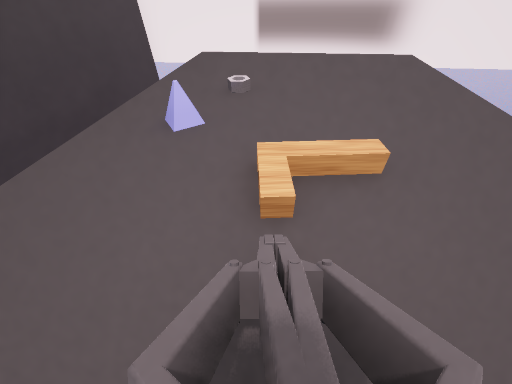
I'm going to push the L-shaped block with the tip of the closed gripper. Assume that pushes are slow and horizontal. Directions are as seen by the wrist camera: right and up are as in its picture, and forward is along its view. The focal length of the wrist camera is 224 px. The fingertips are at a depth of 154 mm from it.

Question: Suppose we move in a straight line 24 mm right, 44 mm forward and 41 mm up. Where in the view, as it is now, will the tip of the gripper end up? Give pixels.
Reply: (296, 192)

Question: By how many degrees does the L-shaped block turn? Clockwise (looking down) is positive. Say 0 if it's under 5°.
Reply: 0

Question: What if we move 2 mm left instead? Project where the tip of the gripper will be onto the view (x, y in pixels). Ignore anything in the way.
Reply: (270, 252)

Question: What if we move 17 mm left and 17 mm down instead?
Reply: (249, 277)

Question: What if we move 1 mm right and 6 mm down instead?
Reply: (275, 261)
